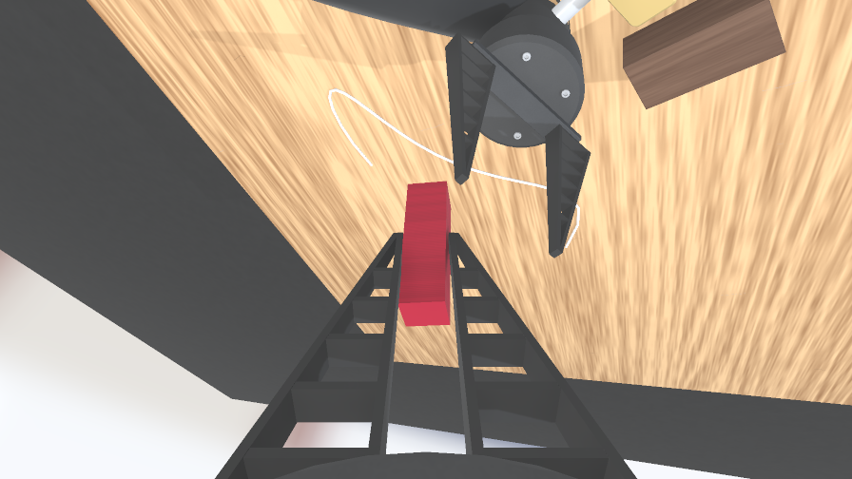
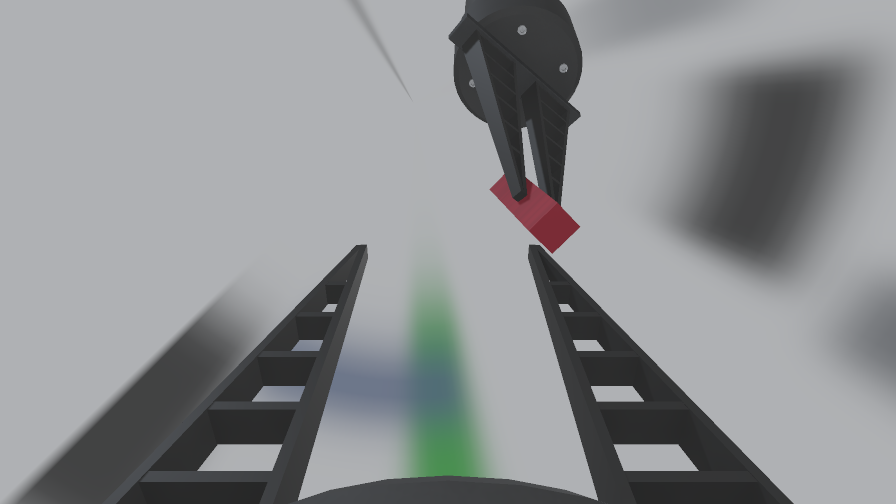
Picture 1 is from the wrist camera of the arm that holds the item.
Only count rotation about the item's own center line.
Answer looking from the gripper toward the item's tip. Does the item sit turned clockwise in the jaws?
no
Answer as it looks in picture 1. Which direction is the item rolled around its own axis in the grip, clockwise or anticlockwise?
anticlockwise
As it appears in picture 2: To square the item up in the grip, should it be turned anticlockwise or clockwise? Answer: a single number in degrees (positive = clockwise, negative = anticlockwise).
-8
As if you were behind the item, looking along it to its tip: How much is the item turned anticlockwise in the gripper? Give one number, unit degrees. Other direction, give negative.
8
